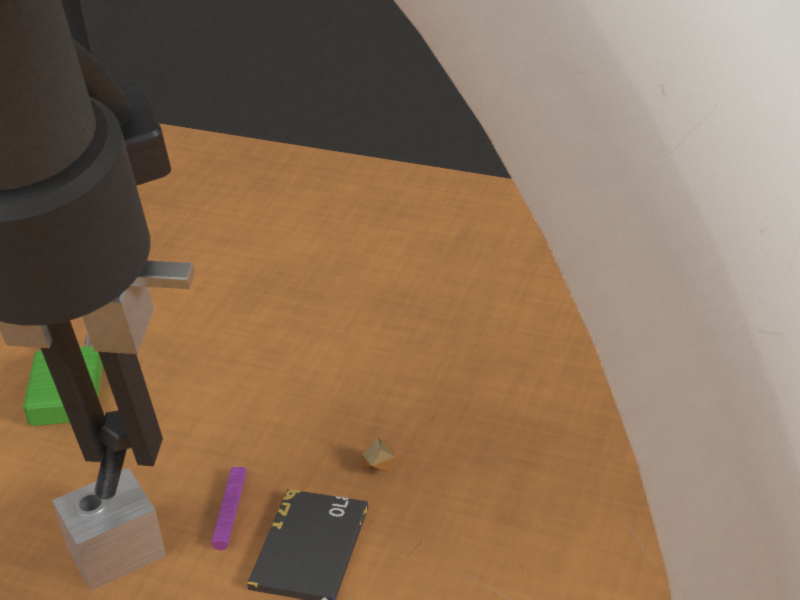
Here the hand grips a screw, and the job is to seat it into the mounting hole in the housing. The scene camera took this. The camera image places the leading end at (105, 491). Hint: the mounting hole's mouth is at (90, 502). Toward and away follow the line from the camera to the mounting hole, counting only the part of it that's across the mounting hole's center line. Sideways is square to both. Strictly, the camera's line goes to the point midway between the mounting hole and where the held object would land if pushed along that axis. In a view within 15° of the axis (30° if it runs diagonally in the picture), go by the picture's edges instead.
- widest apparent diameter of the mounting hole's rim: 24 px
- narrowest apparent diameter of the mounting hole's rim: 16 px
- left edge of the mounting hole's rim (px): (78, 506)
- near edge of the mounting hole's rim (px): (92, 510)
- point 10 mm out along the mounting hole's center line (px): (86, 487)
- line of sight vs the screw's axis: 39°
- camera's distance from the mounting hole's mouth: 60.2 cm
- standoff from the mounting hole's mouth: 0.006 m
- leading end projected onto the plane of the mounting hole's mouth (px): (107, 500)
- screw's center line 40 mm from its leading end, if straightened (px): (88, 427)
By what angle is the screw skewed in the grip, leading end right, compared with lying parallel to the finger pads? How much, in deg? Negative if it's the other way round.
-20
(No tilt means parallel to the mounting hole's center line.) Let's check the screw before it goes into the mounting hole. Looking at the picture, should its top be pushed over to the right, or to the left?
Left
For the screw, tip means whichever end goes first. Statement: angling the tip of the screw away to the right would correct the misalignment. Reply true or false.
true
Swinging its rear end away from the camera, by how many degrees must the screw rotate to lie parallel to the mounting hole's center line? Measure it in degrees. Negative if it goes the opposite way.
11
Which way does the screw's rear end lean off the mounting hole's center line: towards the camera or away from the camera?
towards
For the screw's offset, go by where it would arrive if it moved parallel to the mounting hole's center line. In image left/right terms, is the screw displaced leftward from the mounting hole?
No
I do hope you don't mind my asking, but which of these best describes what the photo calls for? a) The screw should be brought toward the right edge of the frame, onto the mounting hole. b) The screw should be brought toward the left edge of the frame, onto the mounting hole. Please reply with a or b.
b
